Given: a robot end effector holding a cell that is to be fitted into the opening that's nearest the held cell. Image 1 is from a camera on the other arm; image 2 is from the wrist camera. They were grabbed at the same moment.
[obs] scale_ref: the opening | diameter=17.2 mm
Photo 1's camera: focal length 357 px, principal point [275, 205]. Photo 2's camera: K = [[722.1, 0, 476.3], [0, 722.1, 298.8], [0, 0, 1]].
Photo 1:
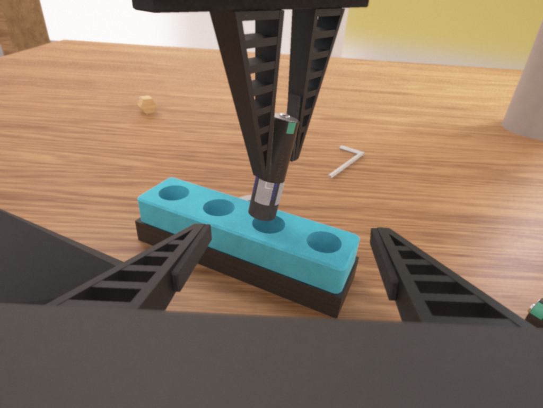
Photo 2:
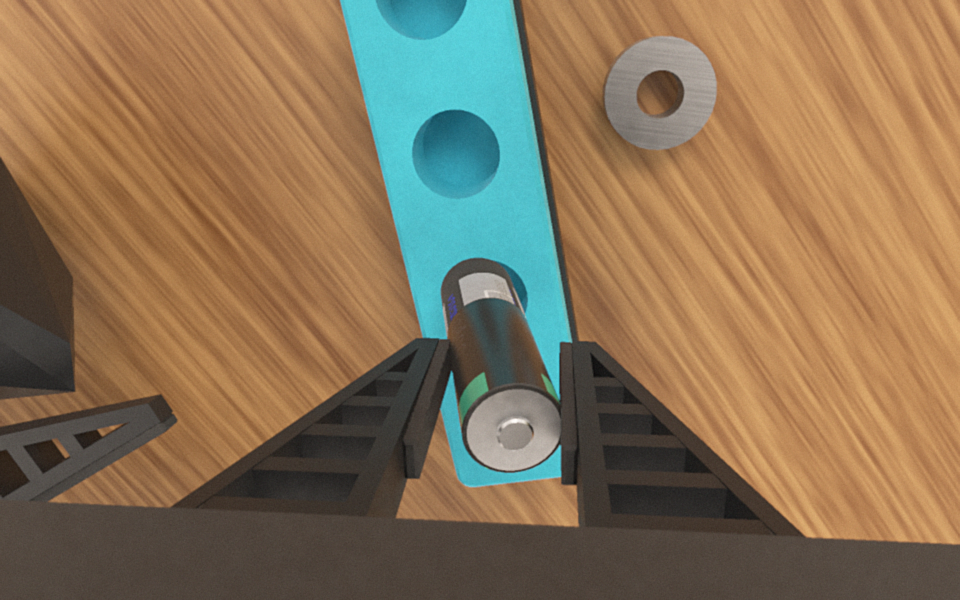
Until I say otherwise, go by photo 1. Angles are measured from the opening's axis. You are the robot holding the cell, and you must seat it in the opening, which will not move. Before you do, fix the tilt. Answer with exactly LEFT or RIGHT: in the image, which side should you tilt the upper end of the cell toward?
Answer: LEFT

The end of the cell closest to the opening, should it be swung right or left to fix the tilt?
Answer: It should be swung right.

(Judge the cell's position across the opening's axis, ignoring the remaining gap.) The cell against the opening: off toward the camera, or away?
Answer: away

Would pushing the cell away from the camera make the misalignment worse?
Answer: Yes

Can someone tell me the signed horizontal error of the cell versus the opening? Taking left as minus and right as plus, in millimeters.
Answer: -4 mm

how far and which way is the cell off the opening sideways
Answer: 4 mm left

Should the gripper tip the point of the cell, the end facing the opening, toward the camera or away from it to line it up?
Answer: Away from it

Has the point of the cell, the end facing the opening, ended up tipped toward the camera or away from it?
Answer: Toward the camera

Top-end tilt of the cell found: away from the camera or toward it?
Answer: The top end is tilted 8° away from the camera.
